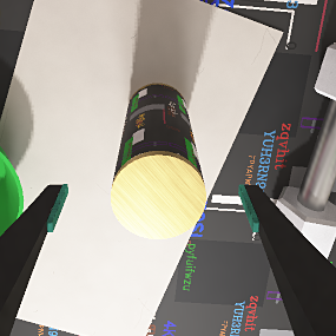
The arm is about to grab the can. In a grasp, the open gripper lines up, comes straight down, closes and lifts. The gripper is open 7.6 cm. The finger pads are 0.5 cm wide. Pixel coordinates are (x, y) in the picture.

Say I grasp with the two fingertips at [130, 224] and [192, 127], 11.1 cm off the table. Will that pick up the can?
Yes.
